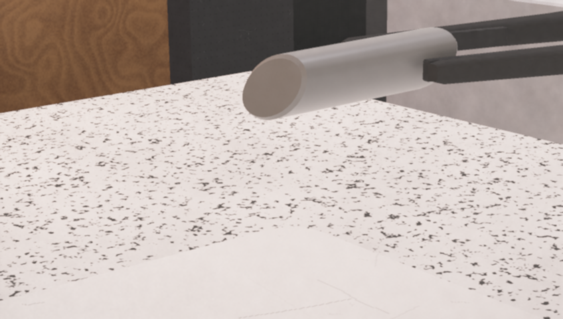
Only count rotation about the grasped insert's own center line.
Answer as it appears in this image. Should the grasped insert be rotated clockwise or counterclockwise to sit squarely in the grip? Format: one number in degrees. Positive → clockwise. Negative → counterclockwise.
23
